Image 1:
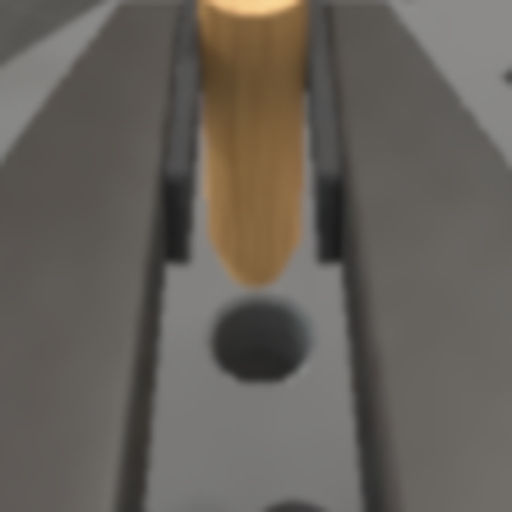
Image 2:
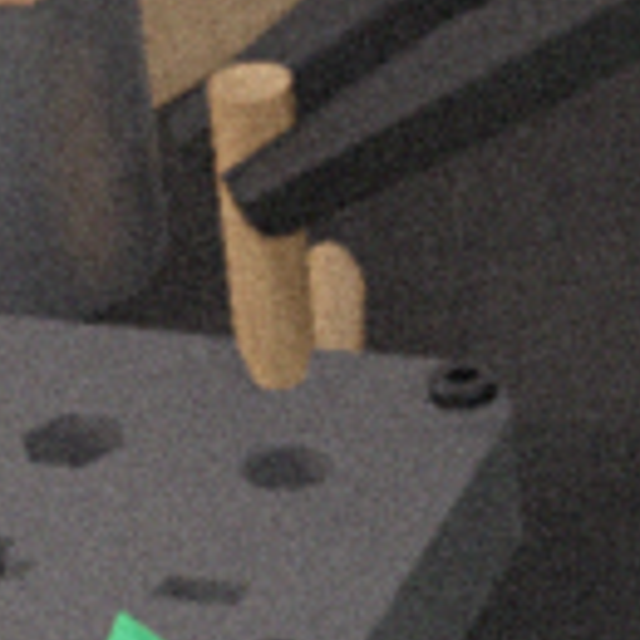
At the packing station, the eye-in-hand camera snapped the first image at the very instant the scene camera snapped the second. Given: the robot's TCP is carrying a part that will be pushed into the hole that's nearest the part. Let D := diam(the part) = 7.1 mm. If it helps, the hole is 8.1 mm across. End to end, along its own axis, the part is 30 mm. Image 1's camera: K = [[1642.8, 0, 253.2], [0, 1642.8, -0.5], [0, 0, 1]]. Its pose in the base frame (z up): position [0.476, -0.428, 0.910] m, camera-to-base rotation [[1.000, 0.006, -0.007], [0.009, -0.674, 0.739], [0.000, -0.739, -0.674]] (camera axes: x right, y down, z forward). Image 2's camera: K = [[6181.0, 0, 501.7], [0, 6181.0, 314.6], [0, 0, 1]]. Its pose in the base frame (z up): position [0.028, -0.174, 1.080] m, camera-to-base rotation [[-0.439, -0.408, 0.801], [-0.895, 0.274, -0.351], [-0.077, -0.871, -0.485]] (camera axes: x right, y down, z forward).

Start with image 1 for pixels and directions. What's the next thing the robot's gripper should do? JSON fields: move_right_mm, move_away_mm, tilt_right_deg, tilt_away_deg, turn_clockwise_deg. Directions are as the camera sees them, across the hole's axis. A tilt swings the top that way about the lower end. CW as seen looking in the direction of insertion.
{"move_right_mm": 0.4, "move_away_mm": -0.2, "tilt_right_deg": 0, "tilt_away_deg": 0, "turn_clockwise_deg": 0}
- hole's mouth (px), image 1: (260, 338)
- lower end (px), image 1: (255, 264)
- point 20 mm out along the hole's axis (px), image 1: (261, 173)
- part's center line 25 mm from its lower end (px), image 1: (253, 28)
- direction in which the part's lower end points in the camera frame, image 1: [0.01, 0.74, 0.67]
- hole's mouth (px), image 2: (289, 463)
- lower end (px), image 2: (280, 376)
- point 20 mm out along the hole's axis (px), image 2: (268, 268)
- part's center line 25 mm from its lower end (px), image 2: (254, 128)
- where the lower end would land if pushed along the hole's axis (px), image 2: (290, 466)
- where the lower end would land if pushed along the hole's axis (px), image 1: (255, 337)
